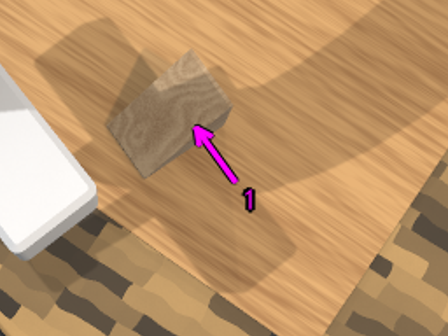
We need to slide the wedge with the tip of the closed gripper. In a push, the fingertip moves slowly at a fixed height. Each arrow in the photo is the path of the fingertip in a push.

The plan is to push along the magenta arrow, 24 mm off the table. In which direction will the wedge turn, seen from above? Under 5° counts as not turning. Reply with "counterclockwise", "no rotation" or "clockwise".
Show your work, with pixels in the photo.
The push goes from [234, 180] to [196, 128].
In the photo, it goes mostly up.
The center of mass is at [178, 111]. Projected to the push's height, it's at [179, 106].
The push's line passes through the center of mass.
Pushing up, through the center of mass, slides it with almost no turn.
Answer: no rotation
